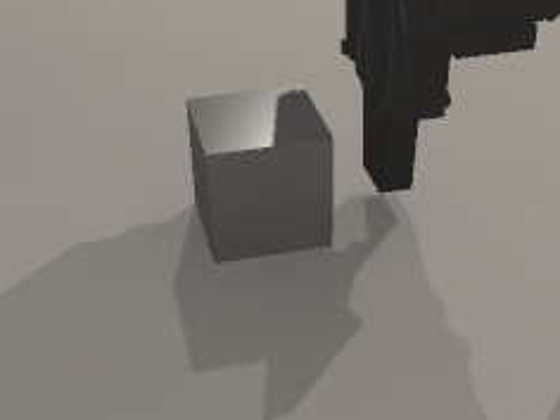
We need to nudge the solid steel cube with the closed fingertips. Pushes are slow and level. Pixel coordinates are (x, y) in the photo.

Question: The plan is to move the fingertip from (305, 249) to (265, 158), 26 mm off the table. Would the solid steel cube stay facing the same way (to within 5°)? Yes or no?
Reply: Yes
